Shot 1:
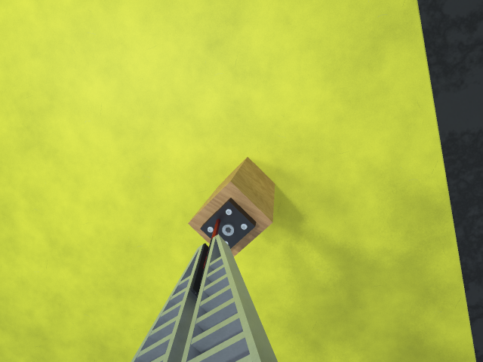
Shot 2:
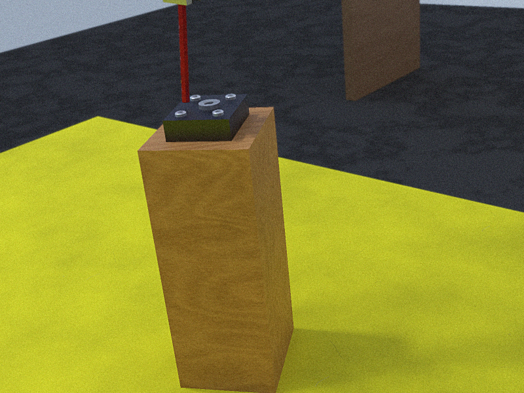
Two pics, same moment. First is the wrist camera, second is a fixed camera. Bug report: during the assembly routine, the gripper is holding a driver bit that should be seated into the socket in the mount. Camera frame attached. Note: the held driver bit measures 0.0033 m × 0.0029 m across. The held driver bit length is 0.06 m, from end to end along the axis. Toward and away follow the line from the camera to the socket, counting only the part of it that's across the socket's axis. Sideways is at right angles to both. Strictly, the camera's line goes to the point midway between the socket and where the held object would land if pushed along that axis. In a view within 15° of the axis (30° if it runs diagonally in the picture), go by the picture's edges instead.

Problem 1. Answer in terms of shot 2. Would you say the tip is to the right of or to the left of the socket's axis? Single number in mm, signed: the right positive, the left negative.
-8.9
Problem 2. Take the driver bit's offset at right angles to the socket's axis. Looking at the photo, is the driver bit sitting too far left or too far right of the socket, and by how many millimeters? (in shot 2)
Too far left, 8.9 mm
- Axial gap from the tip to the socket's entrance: 0.3 mm
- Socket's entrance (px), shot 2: (209, 102)
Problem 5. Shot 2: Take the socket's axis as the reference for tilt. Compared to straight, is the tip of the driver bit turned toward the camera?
Yes
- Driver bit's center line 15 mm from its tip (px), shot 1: (216, 229)
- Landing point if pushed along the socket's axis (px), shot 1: (218, 220)
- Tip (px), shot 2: (185, 102)
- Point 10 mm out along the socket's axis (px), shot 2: (205, 77)
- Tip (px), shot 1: (218, 220)
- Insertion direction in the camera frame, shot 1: [0.13, -0.24, 0.96]
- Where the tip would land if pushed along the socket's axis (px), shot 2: (185, 102)
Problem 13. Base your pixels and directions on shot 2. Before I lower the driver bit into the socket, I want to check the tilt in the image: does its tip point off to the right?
No
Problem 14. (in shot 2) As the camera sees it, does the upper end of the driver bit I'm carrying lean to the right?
Yes
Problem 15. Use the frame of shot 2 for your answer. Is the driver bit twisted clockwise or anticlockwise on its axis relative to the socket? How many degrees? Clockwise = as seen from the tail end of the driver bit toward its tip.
Unclear from this view: somewhere between 49° clockwise and 5° anticlockwise. A closer look or another angle would help.
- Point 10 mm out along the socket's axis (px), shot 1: (225, 236)
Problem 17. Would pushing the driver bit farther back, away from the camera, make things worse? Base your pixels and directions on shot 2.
Yes
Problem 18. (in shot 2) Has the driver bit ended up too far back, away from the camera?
Yes
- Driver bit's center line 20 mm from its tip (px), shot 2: (183, 50)
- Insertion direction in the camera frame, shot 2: [0.10, 0.90, 0.43]
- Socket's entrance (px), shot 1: (228, 230)
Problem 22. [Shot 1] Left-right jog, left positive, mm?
-8.9 mm
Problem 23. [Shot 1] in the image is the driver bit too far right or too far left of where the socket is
too far left
